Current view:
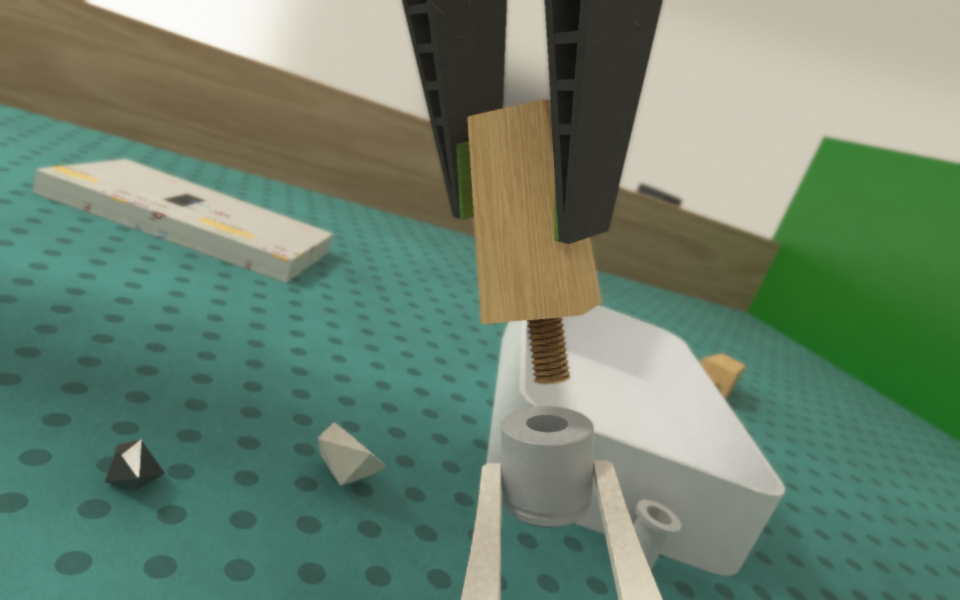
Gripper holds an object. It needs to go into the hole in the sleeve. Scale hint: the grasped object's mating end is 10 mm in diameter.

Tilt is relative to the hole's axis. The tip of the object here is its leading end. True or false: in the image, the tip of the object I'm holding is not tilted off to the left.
True
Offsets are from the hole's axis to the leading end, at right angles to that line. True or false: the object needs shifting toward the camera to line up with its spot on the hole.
True
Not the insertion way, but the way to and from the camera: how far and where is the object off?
2.2 mm too far from the camera
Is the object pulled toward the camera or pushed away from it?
pushed
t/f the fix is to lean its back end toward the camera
true
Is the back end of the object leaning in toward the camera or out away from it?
away
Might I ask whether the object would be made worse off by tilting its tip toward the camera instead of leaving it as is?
Yes
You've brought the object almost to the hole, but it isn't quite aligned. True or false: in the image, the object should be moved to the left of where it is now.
True
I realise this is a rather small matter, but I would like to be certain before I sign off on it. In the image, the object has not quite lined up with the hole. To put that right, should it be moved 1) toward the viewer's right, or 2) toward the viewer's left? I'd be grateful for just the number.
2
